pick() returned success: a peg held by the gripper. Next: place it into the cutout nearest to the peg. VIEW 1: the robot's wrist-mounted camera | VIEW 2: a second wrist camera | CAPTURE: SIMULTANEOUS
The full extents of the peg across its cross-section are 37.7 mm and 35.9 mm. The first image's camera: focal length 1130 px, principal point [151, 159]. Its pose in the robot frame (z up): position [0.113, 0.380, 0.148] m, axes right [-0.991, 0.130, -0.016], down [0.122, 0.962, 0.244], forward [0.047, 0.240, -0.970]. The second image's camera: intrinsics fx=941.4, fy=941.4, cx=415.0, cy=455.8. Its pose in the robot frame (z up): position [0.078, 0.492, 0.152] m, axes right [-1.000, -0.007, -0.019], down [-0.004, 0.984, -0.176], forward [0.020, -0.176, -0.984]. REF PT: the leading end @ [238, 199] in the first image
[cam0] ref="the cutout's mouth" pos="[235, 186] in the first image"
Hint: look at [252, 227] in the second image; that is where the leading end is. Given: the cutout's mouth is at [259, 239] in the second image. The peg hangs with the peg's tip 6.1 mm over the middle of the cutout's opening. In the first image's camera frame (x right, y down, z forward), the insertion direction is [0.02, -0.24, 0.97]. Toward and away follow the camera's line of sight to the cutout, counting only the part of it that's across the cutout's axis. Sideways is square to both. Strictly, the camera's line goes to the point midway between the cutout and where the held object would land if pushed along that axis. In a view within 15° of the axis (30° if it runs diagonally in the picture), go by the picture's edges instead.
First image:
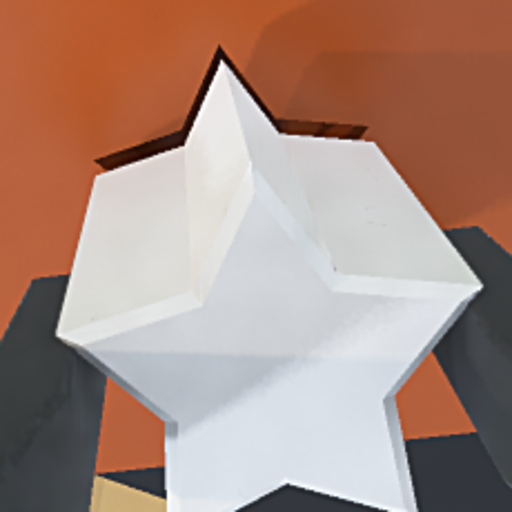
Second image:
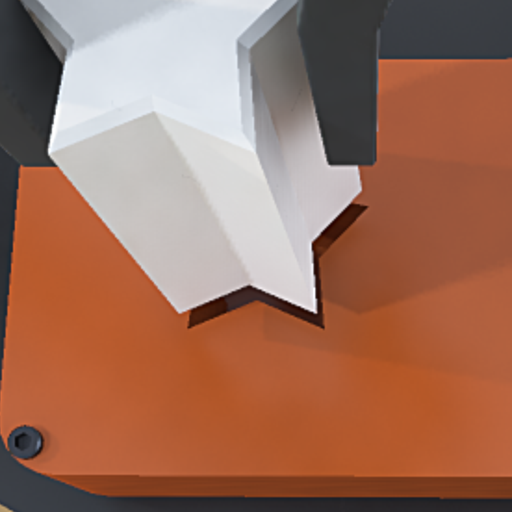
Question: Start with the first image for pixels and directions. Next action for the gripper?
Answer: It's lined up and straight, so slide it straight in.
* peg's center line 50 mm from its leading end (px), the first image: [269, 347]
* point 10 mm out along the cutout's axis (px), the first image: [239, 206]
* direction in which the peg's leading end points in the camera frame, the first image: [0.02, -0.24, 0.97]
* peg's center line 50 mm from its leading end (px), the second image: [174, 54]
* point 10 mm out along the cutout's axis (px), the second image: [248, 216]
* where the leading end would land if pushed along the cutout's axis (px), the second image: [259, 241]
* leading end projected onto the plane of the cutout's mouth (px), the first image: [235, 187]
